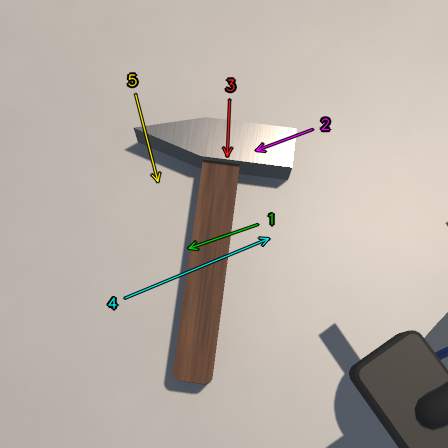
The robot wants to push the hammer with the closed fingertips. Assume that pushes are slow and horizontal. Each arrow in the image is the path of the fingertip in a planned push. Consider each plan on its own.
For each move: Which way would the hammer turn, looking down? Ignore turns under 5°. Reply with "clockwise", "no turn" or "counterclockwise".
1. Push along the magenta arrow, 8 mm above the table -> no turn
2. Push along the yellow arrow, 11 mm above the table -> counterclockwise
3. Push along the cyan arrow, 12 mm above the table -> counterclockwise
